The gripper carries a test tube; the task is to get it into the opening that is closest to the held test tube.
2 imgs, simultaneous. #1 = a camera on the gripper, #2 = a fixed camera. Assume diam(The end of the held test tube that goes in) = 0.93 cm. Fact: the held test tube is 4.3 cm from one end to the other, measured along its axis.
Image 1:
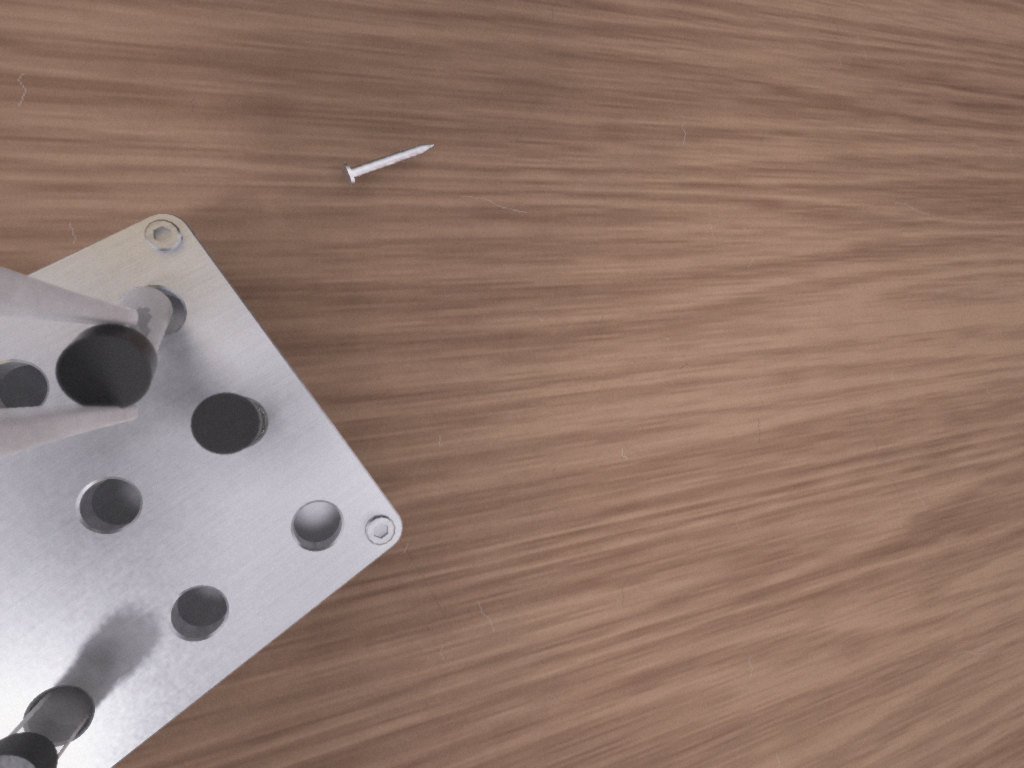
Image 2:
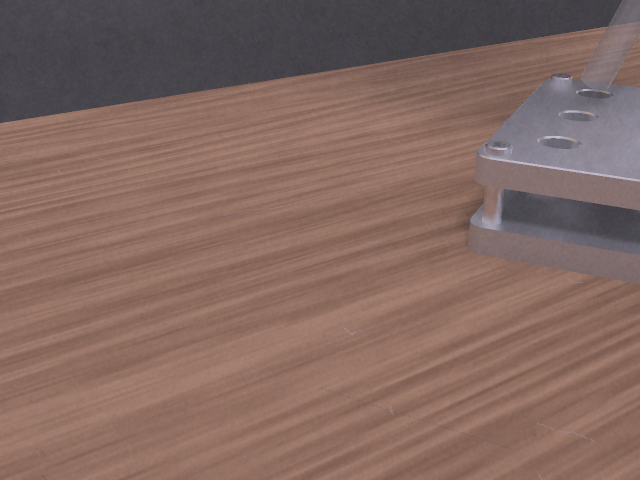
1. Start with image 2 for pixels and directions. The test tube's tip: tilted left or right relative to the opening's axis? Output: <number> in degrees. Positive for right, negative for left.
-20
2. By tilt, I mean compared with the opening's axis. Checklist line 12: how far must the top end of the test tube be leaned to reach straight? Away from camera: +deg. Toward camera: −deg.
12°
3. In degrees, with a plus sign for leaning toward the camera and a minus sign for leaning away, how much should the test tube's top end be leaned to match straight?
-12°
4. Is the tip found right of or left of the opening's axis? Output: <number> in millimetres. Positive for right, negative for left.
-0.7
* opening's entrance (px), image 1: (155, 311)
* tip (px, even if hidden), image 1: (147, 307)
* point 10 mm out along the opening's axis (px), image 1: (143, 302)
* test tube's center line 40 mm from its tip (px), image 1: (109, 366)
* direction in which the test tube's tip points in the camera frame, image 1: [-0.41, -0.33, 0.85]
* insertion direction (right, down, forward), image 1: [-0.35, 0.06, 0.93]
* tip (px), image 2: (593, 83)
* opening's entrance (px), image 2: (594, 93)
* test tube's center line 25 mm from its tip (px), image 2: (633, 13)
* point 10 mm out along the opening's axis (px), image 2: (598, 62)
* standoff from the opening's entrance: 3.3 mm
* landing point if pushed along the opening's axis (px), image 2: (592, 93)
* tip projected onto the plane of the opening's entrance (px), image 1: (151, 310)
